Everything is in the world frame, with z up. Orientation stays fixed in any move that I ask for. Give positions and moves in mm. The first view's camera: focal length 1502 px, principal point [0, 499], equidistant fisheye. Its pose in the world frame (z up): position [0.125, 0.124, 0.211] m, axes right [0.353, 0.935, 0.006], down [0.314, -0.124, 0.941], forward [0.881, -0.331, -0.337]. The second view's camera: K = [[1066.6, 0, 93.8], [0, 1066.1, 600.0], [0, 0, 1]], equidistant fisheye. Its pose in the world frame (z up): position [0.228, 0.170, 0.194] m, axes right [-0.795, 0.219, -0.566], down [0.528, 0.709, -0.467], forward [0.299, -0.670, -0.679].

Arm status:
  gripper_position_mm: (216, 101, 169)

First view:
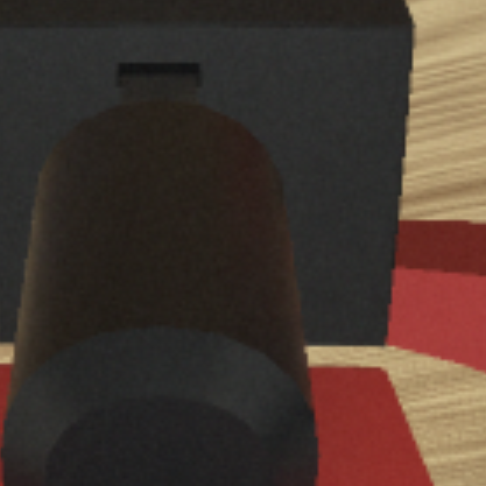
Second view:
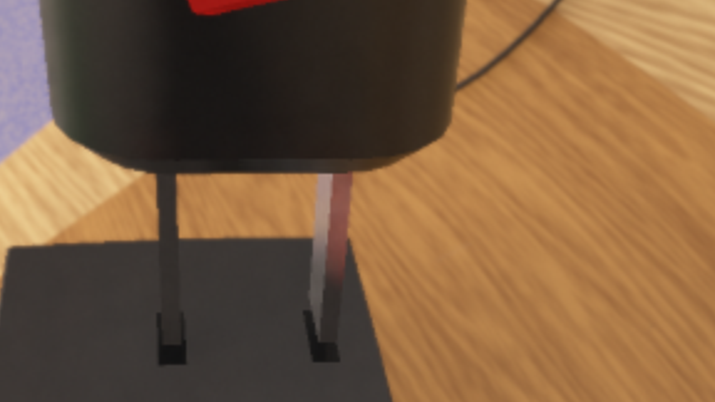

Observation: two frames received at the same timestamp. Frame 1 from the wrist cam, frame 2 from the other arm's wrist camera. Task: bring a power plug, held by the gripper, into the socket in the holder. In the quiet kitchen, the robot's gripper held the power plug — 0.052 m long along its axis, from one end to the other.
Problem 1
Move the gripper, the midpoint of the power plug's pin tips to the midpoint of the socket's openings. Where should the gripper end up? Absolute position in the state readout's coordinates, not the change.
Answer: (217, 101, 168)
